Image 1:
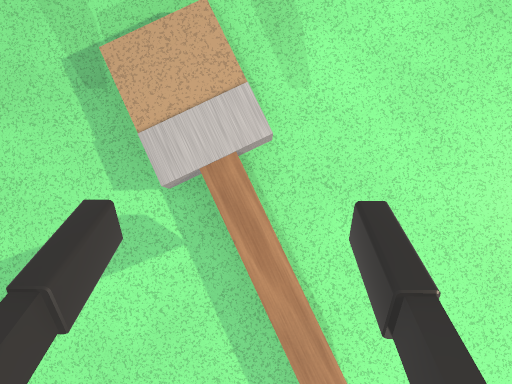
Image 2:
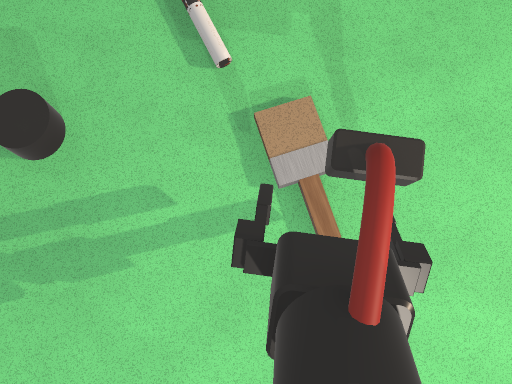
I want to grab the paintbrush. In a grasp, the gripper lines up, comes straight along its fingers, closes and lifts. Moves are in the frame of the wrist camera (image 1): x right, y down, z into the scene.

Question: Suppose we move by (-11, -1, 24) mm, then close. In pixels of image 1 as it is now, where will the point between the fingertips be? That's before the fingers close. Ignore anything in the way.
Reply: (212, 212)

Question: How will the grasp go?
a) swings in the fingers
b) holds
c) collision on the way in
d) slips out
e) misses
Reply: e

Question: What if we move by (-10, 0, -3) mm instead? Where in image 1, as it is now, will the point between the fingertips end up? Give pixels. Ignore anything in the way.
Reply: (205, 221)

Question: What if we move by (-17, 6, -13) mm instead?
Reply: (177, 243)
